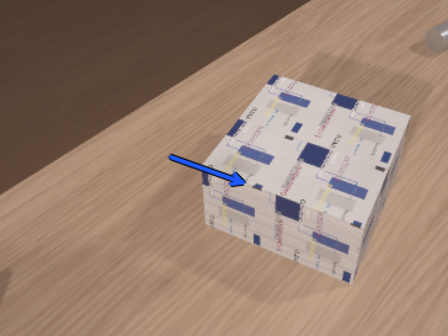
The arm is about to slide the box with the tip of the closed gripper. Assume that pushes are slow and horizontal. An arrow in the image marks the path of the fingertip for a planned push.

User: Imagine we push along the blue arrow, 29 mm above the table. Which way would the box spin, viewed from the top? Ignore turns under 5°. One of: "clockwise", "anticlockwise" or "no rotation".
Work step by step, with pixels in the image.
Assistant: The push goes from (170, 157) to (242, 182).
In the image, it goes mostly right.
The center of mass is at (309, 169).
The push's line passes below the center of mass.
Pushing right, below the center of mass, turns it counterclockwise.
Answer: anticlockwise
